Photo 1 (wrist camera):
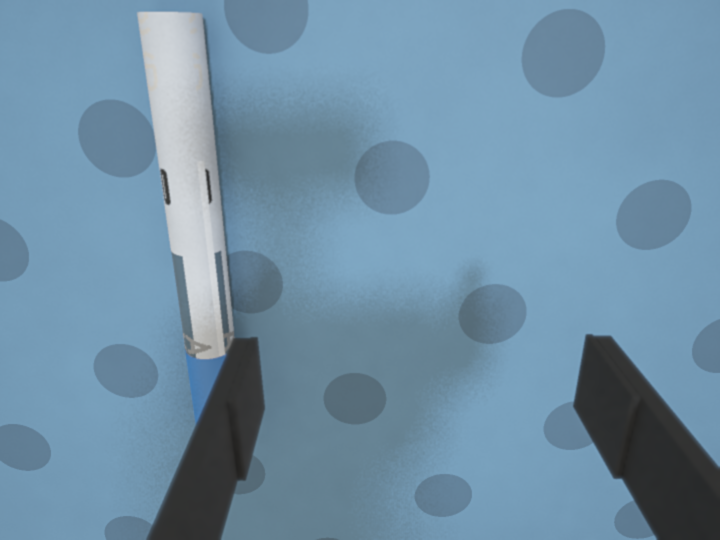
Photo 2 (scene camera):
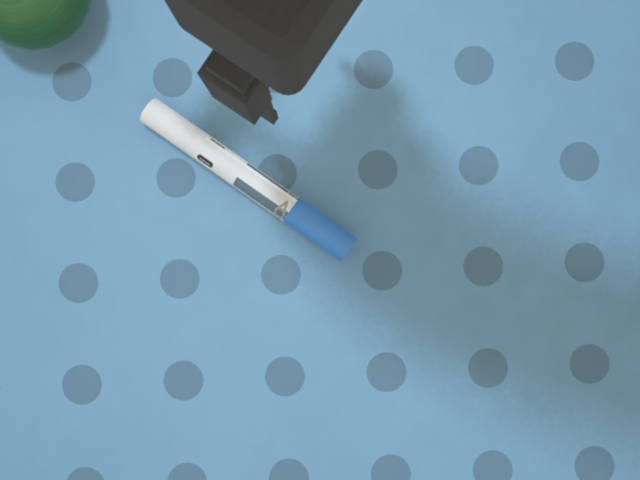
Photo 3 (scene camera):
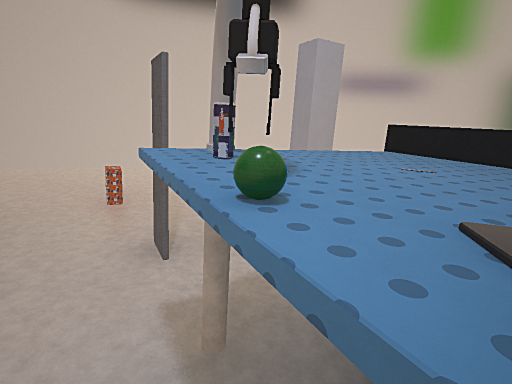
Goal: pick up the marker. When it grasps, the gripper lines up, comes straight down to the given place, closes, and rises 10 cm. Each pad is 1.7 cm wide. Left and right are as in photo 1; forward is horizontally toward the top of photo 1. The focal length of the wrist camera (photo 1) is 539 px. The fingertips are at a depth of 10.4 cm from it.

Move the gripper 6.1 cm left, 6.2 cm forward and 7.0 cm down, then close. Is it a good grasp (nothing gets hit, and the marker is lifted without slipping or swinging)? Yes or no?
Yes

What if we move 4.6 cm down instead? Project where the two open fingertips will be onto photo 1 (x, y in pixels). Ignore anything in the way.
(291, 275) and (516, 273)

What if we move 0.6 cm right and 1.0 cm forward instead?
(288, 329) and (617, 326)

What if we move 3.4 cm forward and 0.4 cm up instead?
(241, 212) and (622, 208)
